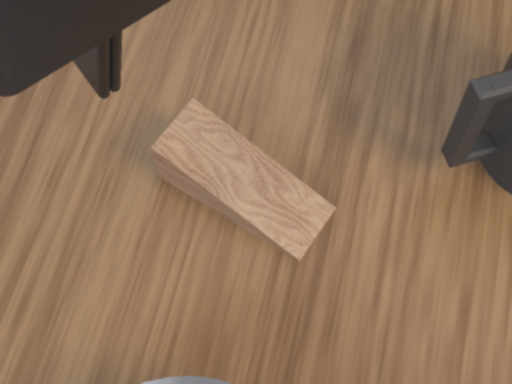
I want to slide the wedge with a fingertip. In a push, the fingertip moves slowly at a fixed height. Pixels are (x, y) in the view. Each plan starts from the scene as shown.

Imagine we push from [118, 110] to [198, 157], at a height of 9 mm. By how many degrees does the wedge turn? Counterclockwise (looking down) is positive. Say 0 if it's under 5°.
0

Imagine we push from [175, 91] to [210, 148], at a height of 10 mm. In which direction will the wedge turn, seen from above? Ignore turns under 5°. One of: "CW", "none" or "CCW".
none

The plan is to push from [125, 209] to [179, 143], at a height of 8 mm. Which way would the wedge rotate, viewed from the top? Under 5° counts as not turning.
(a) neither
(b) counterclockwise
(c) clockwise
c

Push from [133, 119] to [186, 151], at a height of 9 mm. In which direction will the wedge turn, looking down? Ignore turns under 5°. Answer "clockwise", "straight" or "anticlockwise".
straight

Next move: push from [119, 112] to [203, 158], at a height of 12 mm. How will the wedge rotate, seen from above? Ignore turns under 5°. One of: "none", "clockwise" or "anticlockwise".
none
